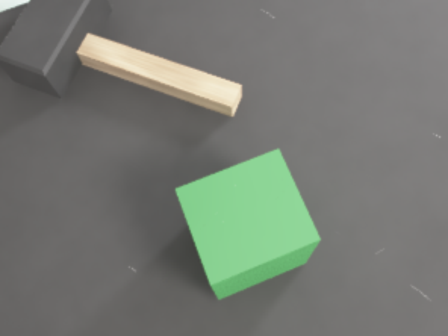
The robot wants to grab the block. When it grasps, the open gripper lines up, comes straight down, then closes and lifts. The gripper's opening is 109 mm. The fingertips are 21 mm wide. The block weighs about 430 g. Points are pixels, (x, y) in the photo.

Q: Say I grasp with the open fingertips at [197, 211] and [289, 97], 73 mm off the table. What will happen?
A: A finger hits the block on the way in.
